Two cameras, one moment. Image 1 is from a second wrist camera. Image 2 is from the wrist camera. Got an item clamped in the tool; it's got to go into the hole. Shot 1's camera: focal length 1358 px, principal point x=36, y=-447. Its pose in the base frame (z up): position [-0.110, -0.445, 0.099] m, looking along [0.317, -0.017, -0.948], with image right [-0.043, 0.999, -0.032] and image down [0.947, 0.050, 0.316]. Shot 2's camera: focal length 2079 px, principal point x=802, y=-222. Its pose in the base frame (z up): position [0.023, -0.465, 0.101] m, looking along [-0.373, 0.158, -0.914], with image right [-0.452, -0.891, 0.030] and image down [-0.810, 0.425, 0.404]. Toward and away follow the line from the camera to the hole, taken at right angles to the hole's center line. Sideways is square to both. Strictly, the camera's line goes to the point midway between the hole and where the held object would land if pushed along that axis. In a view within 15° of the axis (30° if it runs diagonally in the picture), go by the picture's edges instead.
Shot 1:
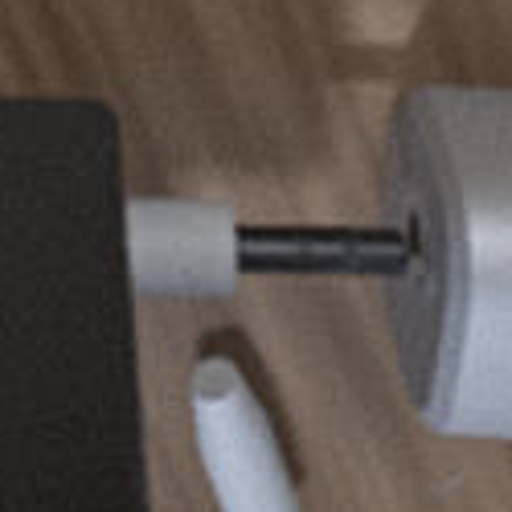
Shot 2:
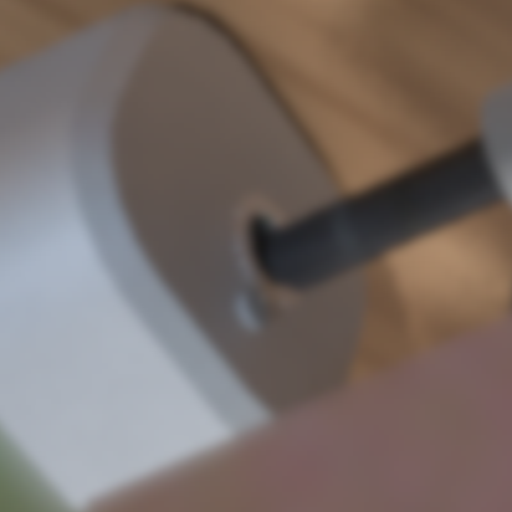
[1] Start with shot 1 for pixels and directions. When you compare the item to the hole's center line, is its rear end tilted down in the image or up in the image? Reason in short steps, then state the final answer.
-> Tip at x=404, y=251
20 mm back along its center line: x=153, y=246
If it were straight, that would be at x=153, y=237
The difference has a component of 9.9 px down in the image
At about 14.07 px/mm, that's 9.9 / 14.07 = 0.7 mm
Its rear end leans asin(0.7 / 20) = 2° that way, so its tip points up in the image
Final answer: down
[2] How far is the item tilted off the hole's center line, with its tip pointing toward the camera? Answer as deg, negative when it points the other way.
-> -1
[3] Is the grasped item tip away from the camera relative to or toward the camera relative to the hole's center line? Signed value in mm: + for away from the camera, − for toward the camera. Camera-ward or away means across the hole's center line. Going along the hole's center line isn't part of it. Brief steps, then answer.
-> Shot 1: tip at x=404, y=251, hole at x=414, y=231
Shot 2: tip at x=281, y=264, hole at x=269, y=249
Let g be the gap along the axis, d the offset away from shot 1's camera, and s the offset downward in shot 1
s ≈ 1.5 mm
In shot 1 it looks 0.8 mm out along the axis: 0.97 g + 0.25 d = 0.8
In shot 2 it looks 0.9 mm across the axis (down is positive): -0.95 d - 0.3 s = 0.9
Solving: g = 1.2 mm, d = -1.4 mm
Final answer: -1.4
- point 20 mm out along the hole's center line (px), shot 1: x=167, y=217
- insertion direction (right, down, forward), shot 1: [1.00, 0.05, -0.02]
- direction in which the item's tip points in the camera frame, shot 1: [1.00, 0.02, 0.01]
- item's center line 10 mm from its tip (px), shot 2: x=449, y=187
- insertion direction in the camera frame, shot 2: [-0.89, 0.42, 0.16]
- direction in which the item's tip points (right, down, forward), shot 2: [-0.88, 0.43, 0.19]
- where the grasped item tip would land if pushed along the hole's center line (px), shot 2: x=260, y=273
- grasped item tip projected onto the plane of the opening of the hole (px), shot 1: x=420, y=252
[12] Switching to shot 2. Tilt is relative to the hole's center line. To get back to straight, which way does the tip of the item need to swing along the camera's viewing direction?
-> Toward the camera
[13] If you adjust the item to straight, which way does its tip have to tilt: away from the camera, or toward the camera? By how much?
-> Toward the camera, 2 degrees
